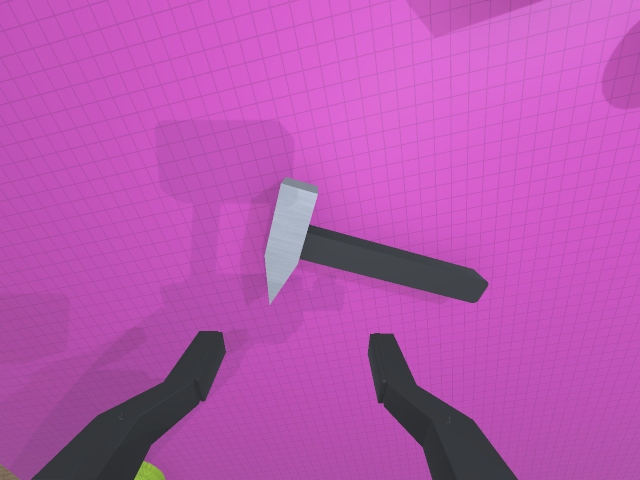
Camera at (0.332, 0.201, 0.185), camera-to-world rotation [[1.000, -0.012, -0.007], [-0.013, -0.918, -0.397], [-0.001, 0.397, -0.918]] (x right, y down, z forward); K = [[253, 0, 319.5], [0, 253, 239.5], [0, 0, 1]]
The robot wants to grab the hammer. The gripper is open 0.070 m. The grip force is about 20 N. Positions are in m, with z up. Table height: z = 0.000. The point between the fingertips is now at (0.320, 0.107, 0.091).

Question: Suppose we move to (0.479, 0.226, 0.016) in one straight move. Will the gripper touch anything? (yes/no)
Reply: no

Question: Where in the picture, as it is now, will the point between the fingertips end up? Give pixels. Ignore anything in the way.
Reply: (579, 77)

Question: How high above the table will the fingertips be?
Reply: 0.016 m

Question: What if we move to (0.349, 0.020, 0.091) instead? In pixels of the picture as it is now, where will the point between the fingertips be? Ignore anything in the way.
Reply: (350, 448)

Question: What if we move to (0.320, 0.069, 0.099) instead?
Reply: (300, 408)

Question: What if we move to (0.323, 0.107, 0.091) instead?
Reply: (303, 342)

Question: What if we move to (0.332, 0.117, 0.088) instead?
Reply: (321, 321)

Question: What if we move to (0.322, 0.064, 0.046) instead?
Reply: (307, 338)

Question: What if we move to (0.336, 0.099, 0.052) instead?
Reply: (327, 303)

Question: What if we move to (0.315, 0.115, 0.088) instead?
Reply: (287, 324)

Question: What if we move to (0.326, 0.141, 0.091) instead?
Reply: (307, 282)
